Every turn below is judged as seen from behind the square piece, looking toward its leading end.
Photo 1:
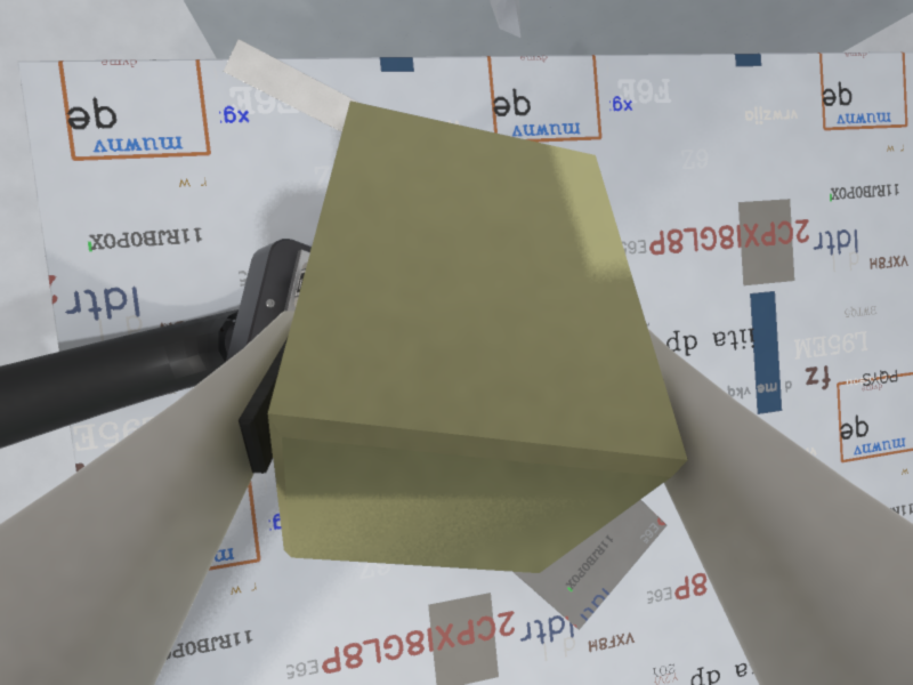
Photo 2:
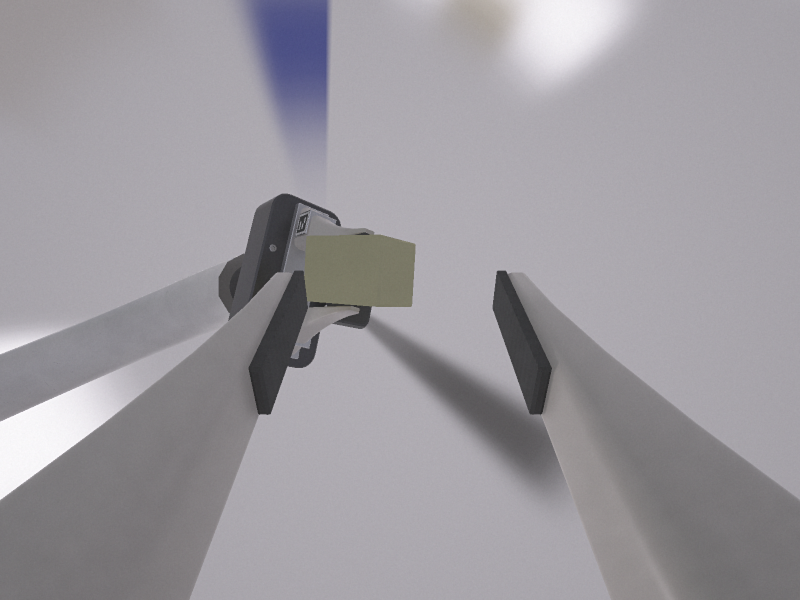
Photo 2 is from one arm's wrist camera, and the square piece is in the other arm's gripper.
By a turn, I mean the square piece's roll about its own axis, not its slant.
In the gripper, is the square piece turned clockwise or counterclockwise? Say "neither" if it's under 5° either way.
clockwise
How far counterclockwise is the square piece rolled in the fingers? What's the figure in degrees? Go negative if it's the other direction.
-13
